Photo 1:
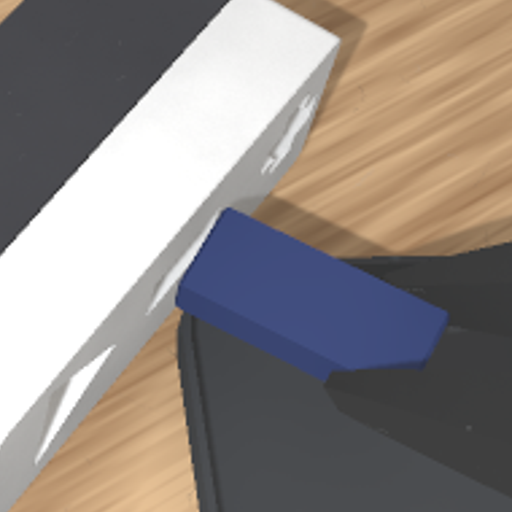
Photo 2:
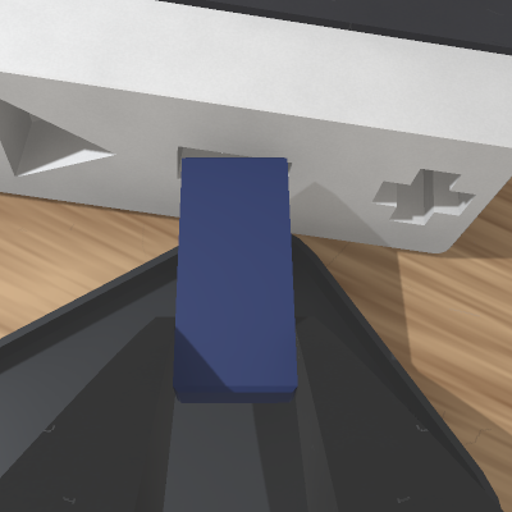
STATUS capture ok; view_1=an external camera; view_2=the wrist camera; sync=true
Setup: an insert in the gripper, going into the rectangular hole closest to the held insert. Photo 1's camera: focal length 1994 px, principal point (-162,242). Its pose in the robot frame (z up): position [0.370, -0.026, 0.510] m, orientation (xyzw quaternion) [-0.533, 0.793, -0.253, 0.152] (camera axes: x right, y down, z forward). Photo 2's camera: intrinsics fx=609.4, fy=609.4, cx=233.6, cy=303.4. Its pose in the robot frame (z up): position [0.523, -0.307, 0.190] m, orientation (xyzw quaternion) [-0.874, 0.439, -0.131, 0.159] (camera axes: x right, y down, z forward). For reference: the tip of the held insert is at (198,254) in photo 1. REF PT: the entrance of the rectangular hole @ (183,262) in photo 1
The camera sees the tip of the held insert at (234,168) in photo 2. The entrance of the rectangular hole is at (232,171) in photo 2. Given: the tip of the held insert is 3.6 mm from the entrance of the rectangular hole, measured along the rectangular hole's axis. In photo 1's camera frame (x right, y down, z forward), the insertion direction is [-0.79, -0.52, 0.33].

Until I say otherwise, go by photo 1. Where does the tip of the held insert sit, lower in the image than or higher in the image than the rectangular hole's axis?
Higher
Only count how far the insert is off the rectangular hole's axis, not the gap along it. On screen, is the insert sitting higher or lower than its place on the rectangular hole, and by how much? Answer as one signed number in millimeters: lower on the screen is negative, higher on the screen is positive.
+4.1 mm
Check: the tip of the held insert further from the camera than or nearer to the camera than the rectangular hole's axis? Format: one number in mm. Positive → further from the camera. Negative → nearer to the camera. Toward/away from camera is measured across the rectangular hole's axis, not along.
-5.4
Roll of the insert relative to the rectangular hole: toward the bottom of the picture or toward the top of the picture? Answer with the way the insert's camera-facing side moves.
Down
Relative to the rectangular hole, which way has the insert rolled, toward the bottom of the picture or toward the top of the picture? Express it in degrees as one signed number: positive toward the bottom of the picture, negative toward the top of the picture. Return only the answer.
+5.1
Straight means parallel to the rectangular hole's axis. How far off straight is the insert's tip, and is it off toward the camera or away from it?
3.1°, toward the camera
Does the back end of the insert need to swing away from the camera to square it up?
No
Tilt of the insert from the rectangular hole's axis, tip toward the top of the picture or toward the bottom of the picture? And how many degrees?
Down, 5.5 degrees
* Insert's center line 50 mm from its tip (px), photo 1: (360,334)
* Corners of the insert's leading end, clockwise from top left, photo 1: (222,210), (217,228), (174,299), (178,282)
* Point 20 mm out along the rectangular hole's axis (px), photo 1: (242,298)
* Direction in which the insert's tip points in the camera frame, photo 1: [-0.85, -0.44, 0.28]
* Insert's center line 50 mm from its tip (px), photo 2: (235,326)
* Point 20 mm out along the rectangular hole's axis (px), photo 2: (225,227)
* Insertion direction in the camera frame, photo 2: [0.11, -0.91, 0.40]
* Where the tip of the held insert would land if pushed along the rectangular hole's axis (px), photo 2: (236,158)
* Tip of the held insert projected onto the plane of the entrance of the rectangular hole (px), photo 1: (187,248)
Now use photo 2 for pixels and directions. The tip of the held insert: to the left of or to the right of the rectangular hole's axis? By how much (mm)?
Right, 0.4 mm
